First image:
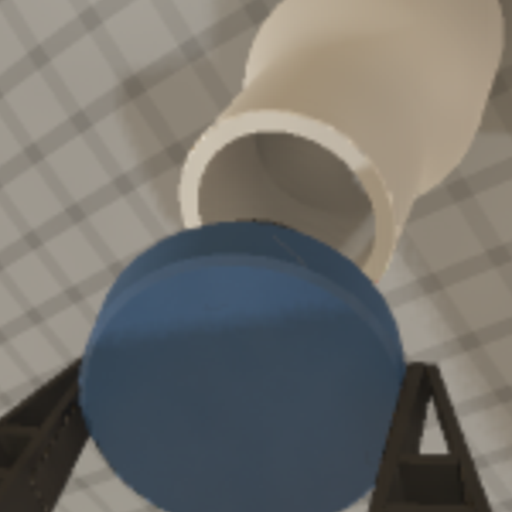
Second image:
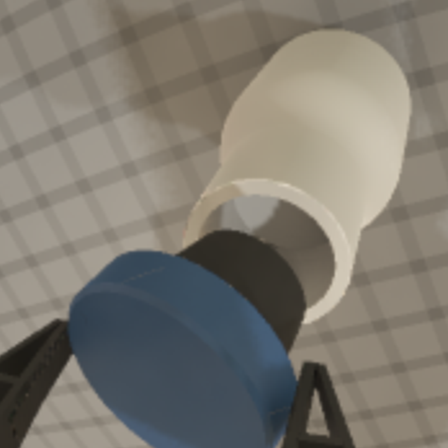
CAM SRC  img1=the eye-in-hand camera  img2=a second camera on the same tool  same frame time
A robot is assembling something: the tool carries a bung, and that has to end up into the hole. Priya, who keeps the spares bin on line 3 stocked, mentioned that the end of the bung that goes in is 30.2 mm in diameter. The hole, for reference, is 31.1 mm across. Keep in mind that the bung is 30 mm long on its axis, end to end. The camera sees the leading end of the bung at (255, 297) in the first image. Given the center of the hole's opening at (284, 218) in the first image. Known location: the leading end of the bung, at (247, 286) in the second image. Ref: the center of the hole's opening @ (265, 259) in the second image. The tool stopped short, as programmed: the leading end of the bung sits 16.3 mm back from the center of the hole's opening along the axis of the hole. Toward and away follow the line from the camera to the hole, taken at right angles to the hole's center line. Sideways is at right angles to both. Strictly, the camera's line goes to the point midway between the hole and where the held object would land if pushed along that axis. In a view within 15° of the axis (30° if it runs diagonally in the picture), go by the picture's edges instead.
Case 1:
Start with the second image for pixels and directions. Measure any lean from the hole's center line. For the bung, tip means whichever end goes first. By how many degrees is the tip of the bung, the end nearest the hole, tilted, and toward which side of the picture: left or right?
13.6° to the right
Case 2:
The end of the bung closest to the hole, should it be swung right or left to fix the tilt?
It should be swung left.
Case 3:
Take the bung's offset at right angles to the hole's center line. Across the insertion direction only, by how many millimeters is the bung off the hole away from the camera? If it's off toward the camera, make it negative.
-4.2 mm
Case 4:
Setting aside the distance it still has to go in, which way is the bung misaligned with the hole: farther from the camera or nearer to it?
Nearer
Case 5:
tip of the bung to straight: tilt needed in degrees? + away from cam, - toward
+10.3°
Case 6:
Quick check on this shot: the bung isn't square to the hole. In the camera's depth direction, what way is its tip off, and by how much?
Toward the camera, 10.3°
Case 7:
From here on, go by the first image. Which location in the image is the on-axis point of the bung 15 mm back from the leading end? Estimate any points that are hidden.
(249, 349)
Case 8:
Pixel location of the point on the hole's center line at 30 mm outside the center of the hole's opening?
(220, 328)
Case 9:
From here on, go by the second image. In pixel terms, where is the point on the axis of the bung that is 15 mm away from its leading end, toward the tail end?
(206, 335)
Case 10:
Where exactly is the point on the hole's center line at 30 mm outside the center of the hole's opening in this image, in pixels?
(228, 349)
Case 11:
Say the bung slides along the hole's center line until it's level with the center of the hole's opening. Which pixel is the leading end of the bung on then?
(266, 242)
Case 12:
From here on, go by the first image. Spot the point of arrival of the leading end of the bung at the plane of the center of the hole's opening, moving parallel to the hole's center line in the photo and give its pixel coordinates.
(287, 241)
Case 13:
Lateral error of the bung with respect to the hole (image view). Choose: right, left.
Right
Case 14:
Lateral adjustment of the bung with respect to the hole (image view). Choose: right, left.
Left
